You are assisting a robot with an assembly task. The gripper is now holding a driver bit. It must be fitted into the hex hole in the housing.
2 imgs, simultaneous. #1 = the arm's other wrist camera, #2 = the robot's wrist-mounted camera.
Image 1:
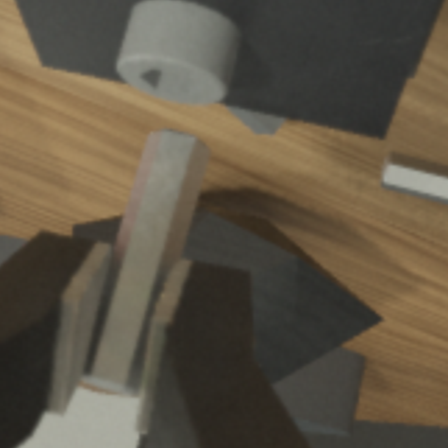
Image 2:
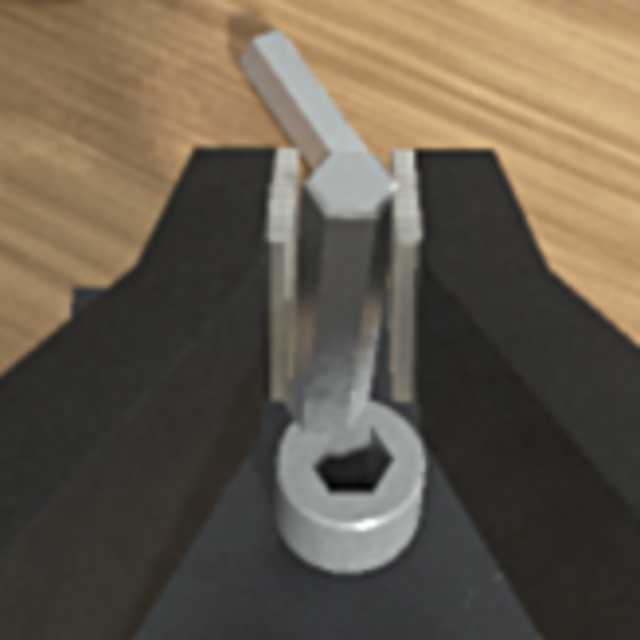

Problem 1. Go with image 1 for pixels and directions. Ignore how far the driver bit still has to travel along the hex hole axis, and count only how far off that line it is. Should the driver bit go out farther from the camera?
No
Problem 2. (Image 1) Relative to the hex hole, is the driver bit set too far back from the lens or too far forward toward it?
Too far back from the lens, 2 mm.
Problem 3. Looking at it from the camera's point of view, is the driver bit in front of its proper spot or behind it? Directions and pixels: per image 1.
behind
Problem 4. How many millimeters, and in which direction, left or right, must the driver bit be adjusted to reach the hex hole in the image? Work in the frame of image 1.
3 mm, left
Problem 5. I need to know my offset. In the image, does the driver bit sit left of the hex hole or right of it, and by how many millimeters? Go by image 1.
Right of it, 3 mm
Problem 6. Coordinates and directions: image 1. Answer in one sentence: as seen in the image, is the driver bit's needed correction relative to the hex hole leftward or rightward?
Its needed correction is leftward.
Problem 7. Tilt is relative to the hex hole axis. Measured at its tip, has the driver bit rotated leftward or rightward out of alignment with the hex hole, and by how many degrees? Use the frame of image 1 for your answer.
Rightward, 2.0°
